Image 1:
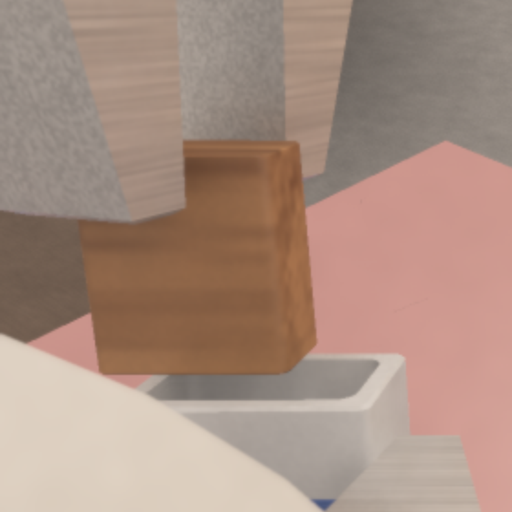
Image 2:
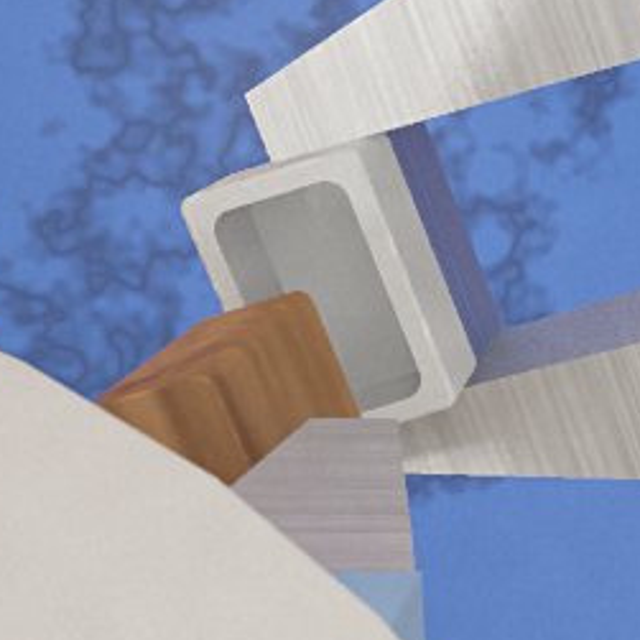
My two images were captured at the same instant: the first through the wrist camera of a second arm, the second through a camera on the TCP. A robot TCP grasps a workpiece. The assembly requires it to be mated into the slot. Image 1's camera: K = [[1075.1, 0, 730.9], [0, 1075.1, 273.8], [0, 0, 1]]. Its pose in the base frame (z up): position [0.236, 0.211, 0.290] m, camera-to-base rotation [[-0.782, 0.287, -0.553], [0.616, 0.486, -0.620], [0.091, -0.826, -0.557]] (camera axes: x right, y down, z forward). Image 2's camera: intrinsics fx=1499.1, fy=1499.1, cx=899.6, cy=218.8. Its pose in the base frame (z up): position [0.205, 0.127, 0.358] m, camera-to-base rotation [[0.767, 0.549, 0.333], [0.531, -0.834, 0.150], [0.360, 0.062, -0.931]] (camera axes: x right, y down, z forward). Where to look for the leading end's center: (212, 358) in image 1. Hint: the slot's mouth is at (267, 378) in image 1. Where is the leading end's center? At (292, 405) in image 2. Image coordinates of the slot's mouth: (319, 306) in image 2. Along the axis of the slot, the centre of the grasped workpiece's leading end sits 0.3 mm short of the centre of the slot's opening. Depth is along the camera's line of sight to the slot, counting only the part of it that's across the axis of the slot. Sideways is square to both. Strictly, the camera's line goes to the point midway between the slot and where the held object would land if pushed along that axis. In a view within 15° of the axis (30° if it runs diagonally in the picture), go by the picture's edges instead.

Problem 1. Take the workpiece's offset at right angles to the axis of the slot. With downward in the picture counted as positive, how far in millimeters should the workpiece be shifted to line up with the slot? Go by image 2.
-9.4 mm
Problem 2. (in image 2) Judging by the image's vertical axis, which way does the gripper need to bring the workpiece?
Up
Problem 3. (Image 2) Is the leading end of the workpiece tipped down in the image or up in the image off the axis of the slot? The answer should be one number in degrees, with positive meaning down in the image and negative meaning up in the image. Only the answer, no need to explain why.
0
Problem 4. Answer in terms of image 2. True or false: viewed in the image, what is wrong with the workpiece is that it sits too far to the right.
False
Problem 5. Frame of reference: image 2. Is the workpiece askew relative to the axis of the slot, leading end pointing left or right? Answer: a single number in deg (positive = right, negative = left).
0
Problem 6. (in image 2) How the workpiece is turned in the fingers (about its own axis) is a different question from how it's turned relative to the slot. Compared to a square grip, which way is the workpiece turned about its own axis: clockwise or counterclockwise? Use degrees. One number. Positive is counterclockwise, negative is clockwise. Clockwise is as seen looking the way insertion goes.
18
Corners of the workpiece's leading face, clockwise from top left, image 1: (94, 375), (144, 342), (320, 342), (287, 375)
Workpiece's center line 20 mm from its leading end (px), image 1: (192, 184)
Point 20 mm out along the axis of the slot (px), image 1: (248, 198)
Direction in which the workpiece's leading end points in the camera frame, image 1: [-0.02, 0.97, 0.26]
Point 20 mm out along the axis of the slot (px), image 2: (241, 377)
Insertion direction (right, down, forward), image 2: [-0.07, -0.23, 0.97]
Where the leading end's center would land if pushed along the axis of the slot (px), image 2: (293, 403)
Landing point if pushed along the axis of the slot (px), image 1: (213, 360)
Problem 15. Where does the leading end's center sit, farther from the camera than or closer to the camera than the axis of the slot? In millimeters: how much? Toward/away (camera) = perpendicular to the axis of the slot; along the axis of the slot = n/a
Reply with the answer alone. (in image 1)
Farther, 8.5 mm
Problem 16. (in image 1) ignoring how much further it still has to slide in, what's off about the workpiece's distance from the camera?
it's too far
